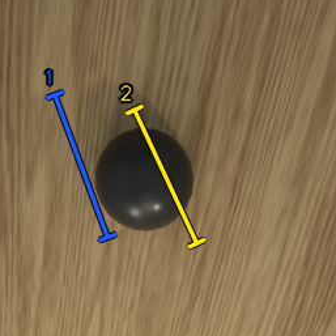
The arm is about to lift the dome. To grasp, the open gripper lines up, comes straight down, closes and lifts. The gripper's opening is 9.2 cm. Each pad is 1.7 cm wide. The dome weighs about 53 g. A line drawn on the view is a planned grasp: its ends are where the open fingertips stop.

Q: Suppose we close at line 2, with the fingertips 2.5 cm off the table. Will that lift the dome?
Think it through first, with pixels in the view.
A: Open fingertips: (134, 110) and (196, 243)
Way in: clear.
The fingers overlap it by 0.9 cm from their tips.
They meet a corner or a slope.
That's too steep for friction to hold.
Answer: No.
